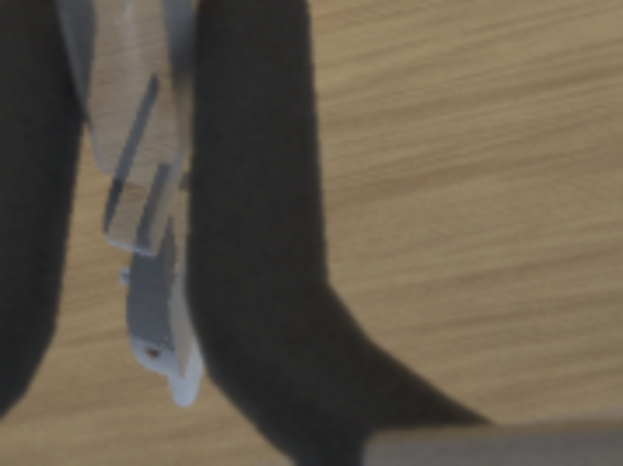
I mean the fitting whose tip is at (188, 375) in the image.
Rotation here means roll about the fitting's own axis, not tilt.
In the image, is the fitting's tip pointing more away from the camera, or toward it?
Away
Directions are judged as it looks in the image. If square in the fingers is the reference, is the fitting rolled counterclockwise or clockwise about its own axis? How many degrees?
Clockwise, 16°
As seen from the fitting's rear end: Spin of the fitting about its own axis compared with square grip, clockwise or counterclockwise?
Clockwise
